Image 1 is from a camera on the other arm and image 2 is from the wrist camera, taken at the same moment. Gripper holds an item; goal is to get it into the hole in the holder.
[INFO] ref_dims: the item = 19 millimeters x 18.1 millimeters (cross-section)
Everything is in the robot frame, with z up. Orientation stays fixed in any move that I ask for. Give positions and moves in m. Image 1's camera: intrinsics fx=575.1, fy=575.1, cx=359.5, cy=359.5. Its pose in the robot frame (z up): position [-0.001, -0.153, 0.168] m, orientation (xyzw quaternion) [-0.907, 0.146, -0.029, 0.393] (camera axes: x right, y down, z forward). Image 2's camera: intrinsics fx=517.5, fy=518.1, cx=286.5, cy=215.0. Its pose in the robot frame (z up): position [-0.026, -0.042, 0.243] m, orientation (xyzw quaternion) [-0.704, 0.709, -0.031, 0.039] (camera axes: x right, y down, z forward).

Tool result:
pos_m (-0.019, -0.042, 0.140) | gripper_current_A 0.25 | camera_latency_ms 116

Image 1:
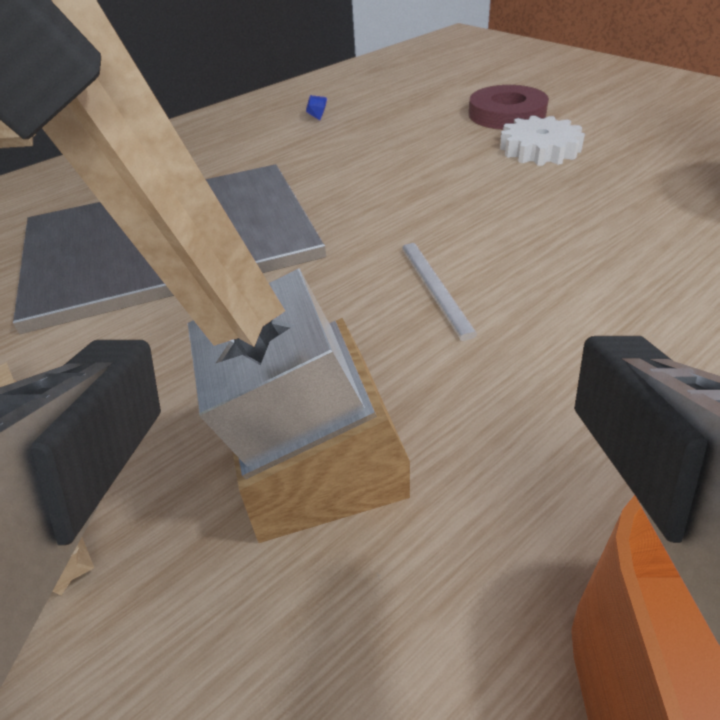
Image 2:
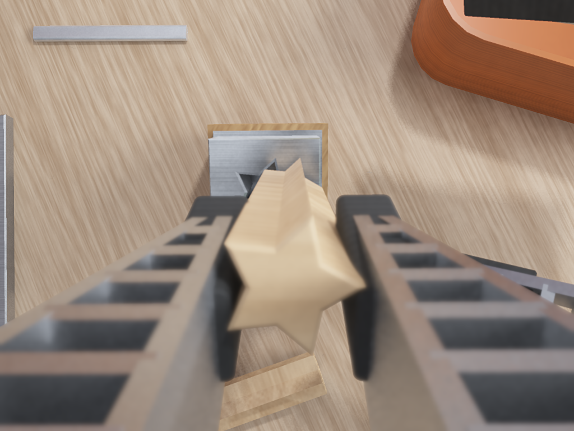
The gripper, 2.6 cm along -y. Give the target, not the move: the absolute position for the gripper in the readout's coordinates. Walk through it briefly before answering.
Now at (-0.019, -0.042, 0.140)
Move by (0.000, -0.026, 0.000)
x: -0.019 + 0.000 = -0.019
y: -0.042 - 0.026 = -0.068
z: 0.140 + 0.000 = 0.140
=> (-0.019, -0.068, 0.140)
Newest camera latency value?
116 ms
